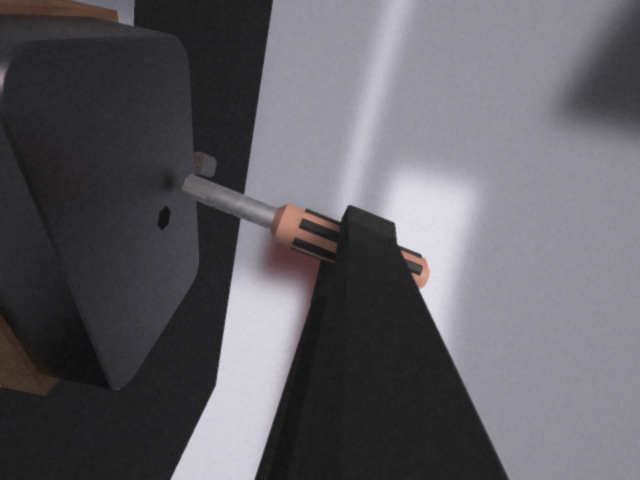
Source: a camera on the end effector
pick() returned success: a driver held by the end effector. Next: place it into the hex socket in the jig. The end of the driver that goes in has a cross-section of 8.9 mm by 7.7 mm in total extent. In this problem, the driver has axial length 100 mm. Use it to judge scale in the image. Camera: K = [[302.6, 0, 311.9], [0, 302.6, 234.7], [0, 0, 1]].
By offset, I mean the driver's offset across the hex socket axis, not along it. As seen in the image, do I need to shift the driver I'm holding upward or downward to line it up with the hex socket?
downward
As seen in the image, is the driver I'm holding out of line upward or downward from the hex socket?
upward
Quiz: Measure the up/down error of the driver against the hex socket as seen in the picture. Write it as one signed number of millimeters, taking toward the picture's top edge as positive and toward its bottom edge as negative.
+14.2 mm
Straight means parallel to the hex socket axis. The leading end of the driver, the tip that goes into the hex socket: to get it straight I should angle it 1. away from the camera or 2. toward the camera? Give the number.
1
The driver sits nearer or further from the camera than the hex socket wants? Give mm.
Further, 5.5 mm.
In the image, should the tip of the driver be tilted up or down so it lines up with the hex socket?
down
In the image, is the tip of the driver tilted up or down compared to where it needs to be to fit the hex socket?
up
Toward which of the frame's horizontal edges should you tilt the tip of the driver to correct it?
Toward the bottom edge
